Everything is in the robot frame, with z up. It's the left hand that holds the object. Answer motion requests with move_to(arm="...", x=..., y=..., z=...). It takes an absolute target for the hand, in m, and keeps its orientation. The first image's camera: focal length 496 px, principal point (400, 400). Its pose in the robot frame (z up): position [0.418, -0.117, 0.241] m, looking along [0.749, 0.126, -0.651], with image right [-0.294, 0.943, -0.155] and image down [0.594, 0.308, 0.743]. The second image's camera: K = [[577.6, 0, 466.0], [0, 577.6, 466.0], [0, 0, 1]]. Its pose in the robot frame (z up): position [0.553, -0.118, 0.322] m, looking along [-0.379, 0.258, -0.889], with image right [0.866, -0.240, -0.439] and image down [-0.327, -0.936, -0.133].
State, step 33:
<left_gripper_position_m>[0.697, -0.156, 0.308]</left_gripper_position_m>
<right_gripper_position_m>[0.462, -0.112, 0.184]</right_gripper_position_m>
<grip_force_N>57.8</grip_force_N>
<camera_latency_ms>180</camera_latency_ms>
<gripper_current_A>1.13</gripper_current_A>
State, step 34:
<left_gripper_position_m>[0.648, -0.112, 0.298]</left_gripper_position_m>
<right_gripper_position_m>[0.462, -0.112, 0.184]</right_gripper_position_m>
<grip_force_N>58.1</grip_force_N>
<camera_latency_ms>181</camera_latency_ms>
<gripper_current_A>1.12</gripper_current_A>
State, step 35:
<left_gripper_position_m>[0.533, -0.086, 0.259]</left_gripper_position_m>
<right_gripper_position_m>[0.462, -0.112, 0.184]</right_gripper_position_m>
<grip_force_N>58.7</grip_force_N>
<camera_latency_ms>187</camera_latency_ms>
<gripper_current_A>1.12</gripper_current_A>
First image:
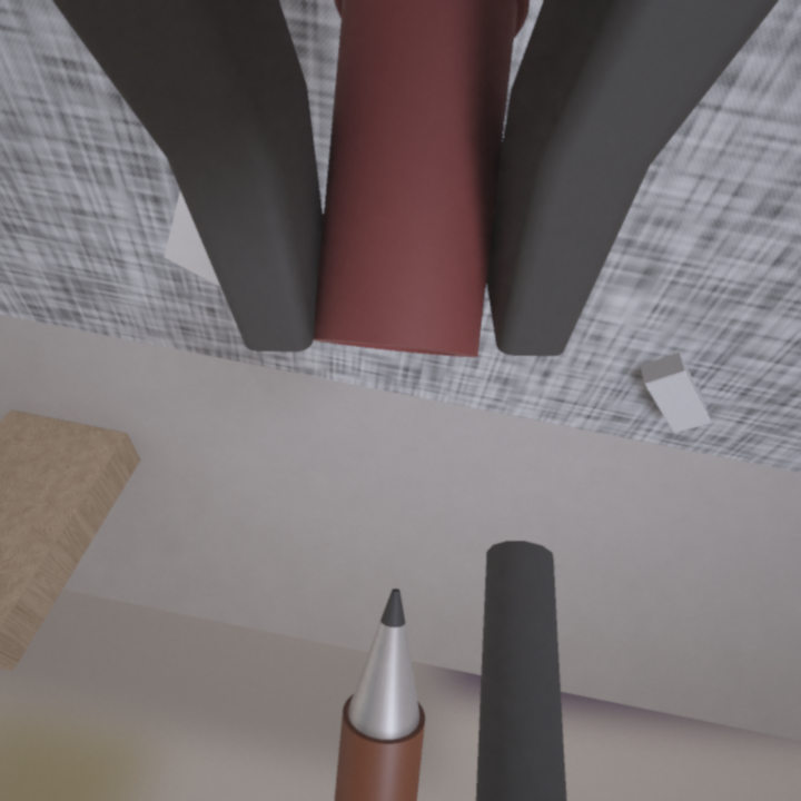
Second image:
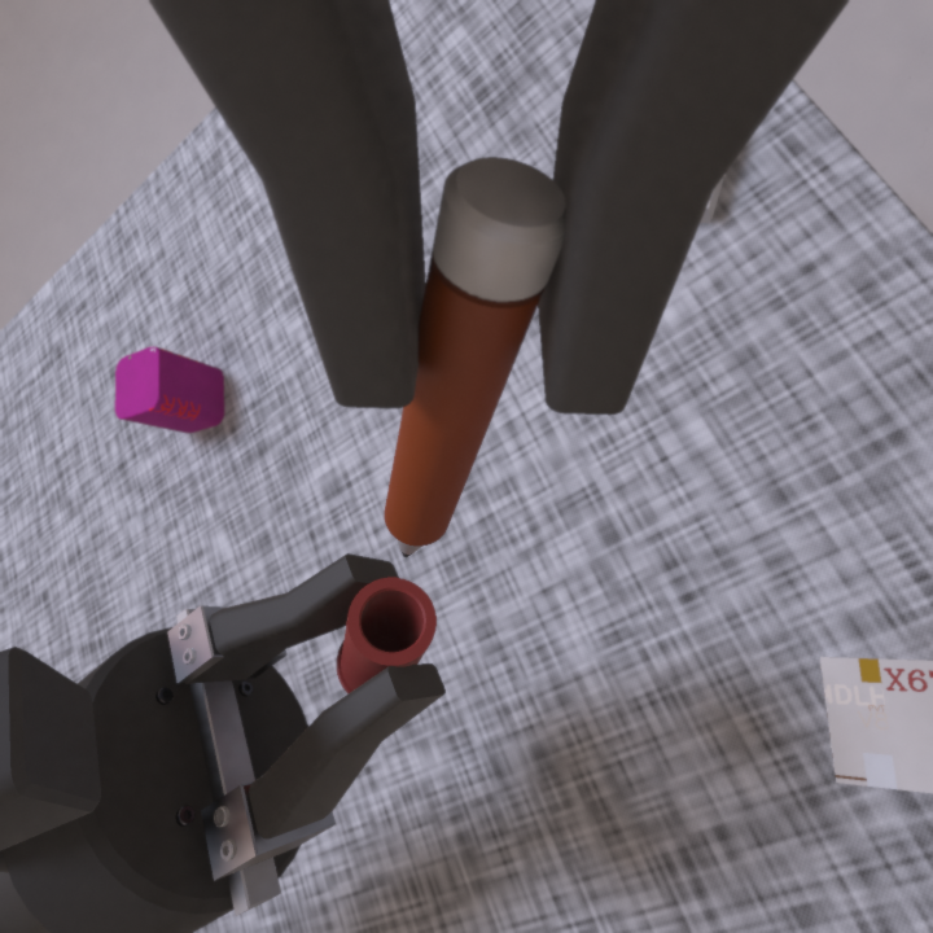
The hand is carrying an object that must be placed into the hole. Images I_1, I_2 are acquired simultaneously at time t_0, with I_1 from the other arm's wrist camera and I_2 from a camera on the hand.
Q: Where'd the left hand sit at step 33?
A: [0.697, -0.156, 0.308]
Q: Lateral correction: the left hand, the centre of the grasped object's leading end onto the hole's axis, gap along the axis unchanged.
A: move_to(arm="left", x=0.534, y=-0.090, z=0.259)
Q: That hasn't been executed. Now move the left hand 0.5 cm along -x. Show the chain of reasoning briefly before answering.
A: Now at [0.533, -0.086, 0.259]
Move by [-0.005, 0.000, 0.000]
x: 0.533 - 0.005 = 0.528
y: -0.086 + 0.000 = -0.086
z: 0.259 + 0.000 = 0.259
So: move_to(arm="left", x=0.528, y=-0.086, z=0.259)
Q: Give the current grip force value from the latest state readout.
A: 58.7 N
